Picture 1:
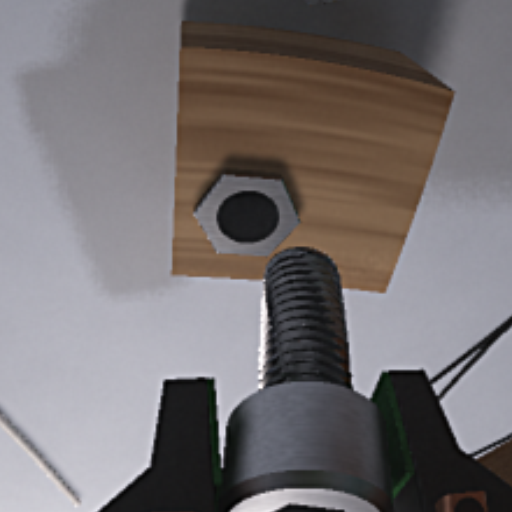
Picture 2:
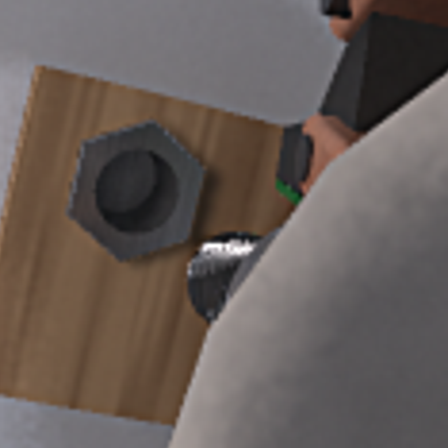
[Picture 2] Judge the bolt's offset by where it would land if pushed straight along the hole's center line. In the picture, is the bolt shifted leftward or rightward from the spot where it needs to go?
It's shifted rightward.

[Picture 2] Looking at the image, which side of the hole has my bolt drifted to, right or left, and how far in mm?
Right, 9.3 mm

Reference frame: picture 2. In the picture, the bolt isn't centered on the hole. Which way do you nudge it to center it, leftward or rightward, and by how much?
Leftward, 9.3 mm

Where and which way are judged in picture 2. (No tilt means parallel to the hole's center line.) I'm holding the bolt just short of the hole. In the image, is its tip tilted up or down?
Down

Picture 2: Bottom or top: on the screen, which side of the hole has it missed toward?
bottom

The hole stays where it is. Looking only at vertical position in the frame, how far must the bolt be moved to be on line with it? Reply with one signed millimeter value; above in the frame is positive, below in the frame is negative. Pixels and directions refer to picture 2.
+8.6 mm

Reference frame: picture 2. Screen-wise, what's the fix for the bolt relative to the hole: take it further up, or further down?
Take it further up on the screen.
